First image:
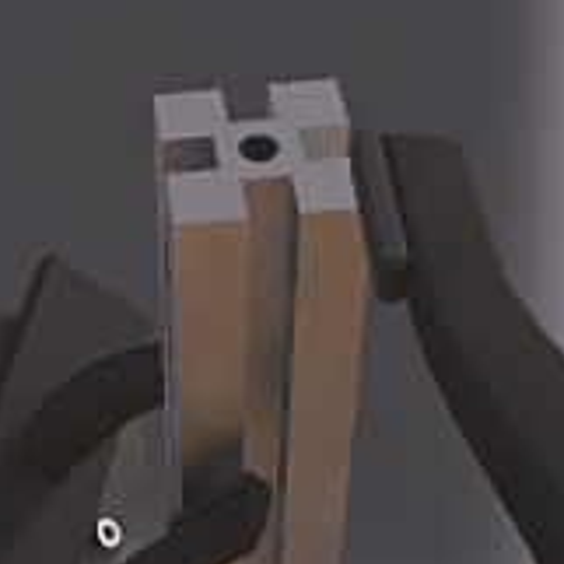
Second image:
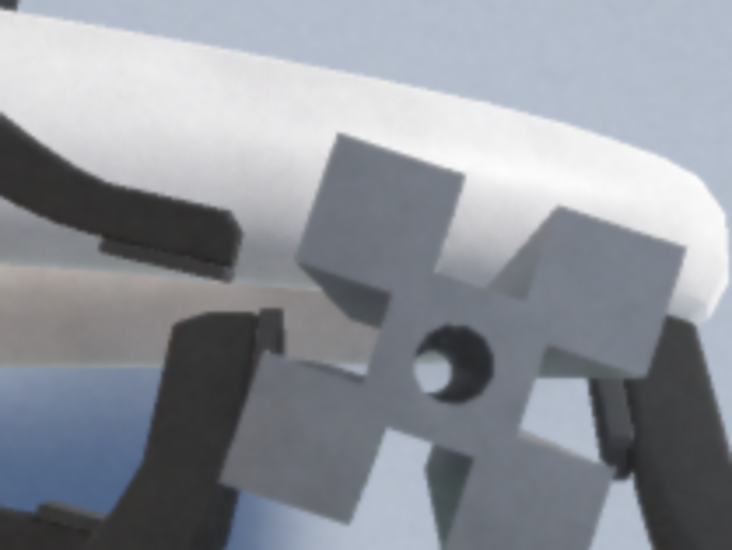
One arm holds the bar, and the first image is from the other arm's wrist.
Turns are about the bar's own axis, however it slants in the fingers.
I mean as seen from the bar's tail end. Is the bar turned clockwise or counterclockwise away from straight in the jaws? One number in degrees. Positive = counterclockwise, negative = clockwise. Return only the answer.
-18.4
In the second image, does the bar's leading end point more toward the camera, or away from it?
Away
